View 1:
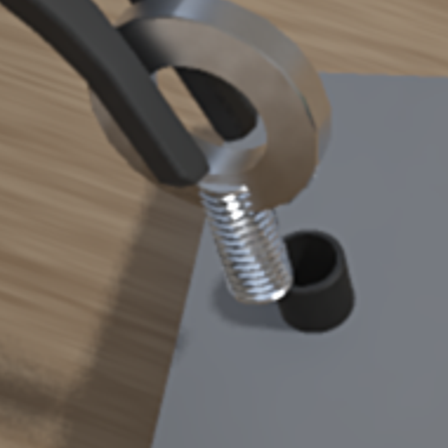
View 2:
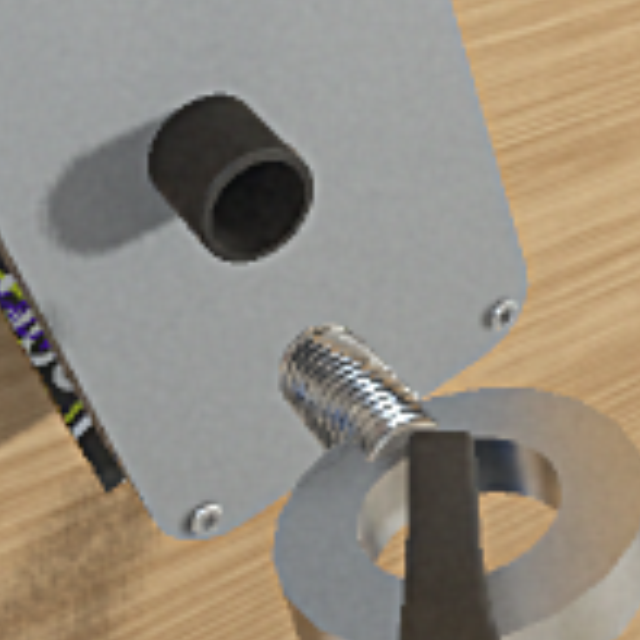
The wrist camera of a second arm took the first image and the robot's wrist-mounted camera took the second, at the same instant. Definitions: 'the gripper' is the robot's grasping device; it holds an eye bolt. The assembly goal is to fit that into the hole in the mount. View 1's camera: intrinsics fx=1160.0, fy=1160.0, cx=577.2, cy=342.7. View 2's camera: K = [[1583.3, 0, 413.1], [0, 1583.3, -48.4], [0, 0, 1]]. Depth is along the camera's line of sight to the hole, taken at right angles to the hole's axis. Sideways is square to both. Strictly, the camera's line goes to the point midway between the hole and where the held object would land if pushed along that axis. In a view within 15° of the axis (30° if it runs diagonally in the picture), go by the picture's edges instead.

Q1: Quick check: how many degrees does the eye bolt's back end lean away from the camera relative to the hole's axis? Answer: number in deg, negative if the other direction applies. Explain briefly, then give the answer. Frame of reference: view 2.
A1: Leading end at (321, 366)
30 mm back along its center line: (452, 518)
If it were straight, that would be at (486, 560)
The difference has a component of 46.2 px closer to the camera
At about 6.82 px/mm, that's 46.2 / 6.82 = 6.8 mm
Its back end leans asin(6.8 / 30) = 13° that way, so its leading end points farther from the camera
Answer: -13

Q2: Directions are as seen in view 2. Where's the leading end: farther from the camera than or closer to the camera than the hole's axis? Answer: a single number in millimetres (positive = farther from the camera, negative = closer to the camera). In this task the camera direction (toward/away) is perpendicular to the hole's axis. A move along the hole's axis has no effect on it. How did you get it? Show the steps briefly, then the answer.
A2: View 2: leading end at (321, 366), hole at (258, 207)
View 1: leading end at (261, 283), hole at (304, 260)
Let g be the gap along the axis, d the offset away from view 2's camera, and s the offset to the right in view 2
s ≈ -5.9 mm
In view 2 it looks 16.2 mm out along the axis: 0.67 g + 0.74 d + 0.02 s = 16.2
In view 1 it looks -1.8 mm out along the axis: 0.6 g - 0.8 d - 0.11 s = -1.8
Solving: g = 11.5 mm, d = 11.7 mm
Answer: 11.7
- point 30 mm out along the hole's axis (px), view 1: (269, 143)
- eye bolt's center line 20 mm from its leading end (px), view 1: (232, 182)
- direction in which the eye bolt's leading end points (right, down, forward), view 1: [0.01, 0.69, 0.72]
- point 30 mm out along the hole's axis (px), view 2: (410, 372)
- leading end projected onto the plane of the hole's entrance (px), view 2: (269, 306)
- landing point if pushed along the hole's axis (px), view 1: (275, 322)

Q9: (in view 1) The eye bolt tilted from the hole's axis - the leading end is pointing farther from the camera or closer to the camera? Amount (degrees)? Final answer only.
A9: 13° closer
